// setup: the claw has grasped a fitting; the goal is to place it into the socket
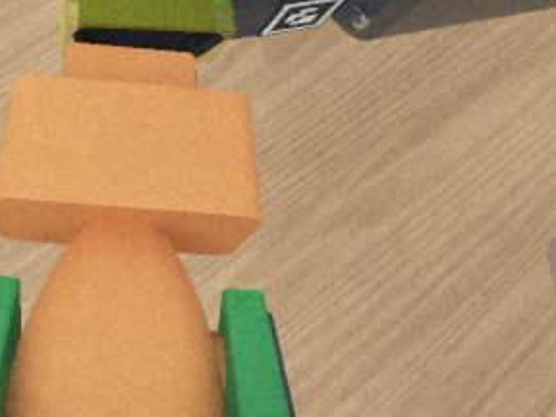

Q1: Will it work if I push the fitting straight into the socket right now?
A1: Not yet. Swing the fitting's tail end 4° to the right and 7° away from the viewer, pivoting on its tip. Turn it 4° clockwise, as seen from its tail end. Shift the fitting 2.9 mm to the right. Then push it straight in.

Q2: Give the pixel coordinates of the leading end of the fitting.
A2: (129, 58)

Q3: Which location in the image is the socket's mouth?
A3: (145, 45)

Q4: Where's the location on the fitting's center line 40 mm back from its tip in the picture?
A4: (116, 332)

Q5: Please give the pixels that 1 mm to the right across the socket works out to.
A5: 5.7

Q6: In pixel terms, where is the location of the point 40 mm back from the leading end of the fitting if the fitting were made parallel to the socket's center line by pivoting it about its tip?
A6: (141, 334)

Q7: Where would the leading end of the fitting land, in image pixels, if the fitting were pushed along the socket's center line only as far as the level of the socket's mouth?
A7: (128, 44)

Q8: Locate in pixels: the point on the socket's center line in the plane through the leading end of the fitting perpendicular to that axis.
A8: (146, 59)
